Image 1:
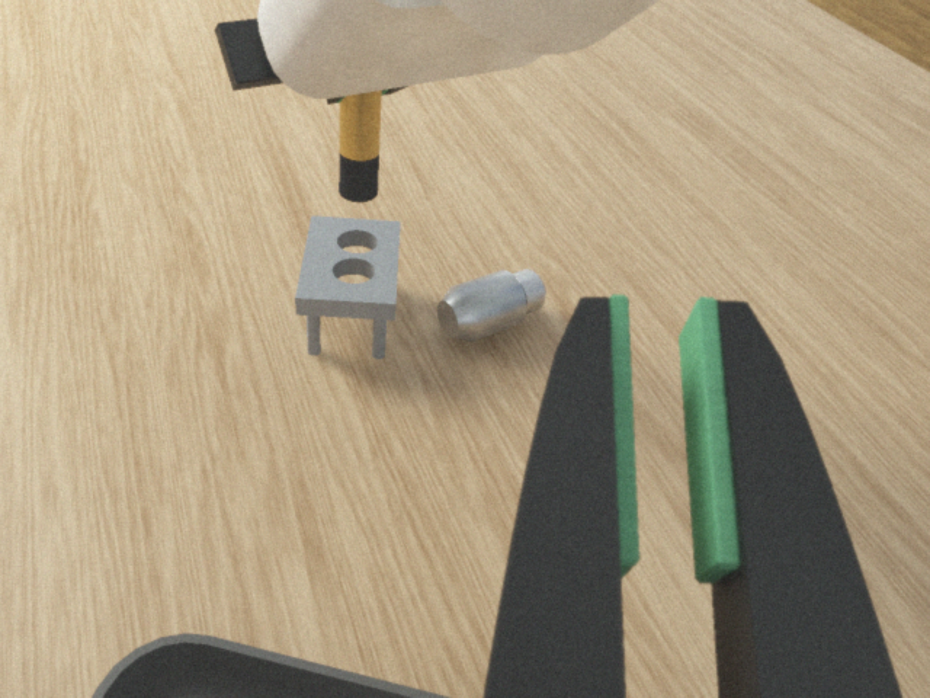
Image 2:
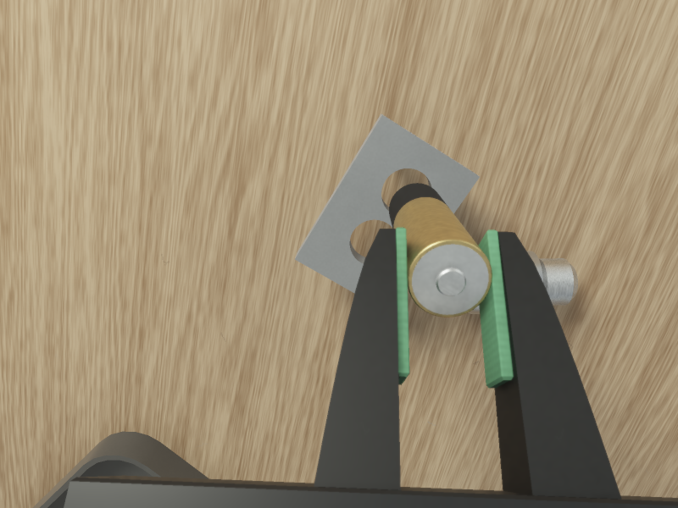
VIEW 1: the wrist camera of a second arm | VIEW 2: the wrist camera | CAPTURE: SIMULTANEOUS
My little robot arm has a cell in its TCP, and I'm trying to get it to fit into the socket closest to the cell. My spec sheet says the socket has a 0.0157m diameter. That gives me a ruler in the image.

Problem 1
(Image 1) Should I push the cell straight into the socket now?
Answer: Yes. It's lined up and straight, so push it straight in.
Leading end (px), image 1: (358, 193)
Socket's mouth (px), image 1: (357, 241)
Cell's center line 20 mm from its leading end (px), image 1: (359, 143)
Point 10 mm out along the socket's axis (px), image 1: (357, 219)
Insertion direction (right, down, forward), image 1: [-0.10, 0.76, 0.65]
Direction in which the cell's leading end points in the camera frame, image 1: [-0.10, 0.76, 0.65]
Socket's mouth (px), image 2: (406, 193)
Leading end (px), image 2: (415, 209)
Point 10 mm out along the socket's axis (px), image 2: (410, 200)
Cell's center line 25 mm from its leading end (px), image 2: (428, 236)
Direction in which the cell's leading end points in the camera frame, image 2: [0.03, -0.33, 0.94]
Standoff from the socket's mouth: 21 mm
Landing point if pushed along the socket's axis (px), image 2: (407, 192)
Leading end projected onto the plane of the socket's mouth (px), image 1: (357, 240)
